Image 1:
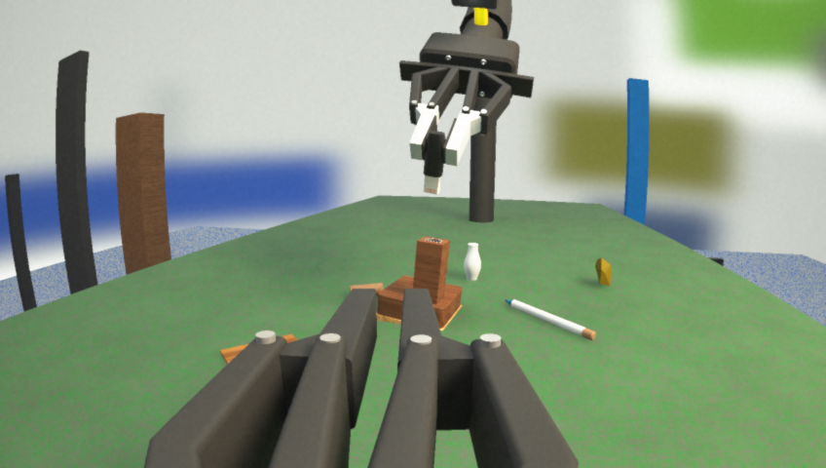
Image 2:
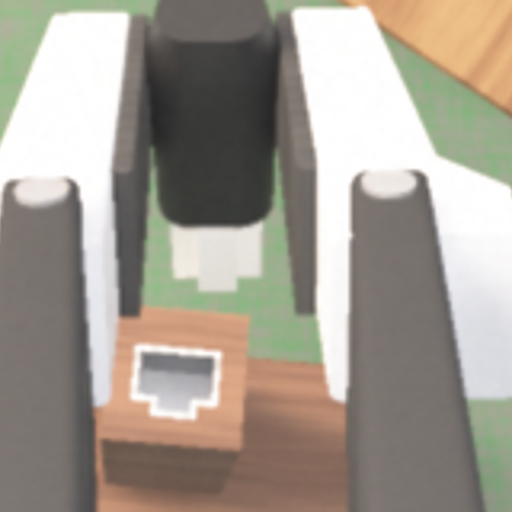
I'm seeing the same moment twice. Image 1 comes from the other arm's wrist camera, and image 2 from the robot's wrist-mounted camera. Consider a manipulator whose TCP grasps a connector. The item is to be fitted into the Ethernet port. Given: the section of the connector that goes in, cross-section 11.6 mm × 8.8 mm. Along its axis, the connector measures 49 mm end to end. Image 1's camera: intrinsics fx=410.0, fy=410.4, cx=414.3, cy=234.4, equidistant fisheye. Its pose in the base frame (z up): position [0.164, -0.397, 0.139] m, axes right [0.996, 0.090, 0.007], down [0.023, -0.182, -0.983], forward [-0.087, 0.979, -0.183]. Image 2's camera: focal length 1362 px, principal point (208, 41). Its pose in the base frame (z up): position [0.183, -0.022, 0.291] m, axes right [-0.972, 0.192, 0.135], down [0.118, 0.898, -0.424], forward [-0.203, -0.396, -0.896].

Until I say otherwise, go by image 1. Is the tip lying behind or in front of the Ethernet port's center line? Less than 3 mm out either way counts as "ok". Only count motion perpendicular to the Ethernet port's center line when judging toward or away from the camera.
In front

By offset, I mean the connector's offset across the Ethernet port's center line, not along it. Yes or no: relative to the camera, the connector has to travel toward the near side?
No

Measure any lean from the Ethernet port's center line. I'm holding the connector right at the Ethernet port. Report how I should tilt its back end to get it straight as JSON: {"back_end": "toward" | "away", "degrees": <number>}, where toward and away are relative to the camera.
{"back_end": "away", "degrees": 16}
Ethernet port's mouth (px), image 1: (433, 240)
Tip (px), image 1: (431, 192)
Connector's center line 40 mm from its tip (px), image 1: (435, 144)
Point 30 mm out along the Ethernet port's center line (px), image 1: (437, 204)
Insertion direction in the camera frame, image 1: [-0.08, 0.97, 0.21]
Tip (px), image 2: (216, 256)
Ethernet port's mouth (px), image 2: (176, 375)
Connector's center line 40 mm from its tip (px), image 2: (212, 65)
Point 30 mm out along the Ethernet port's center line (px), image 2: (183, 330)
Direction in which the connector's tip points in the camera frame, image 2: [0.02, 0.66, 0.75]
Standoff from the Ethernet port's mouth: 40.8 mm
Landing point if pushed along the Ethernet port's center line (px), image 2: (202, 329)
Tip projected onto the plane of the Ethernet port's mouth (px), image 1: (426, 241)
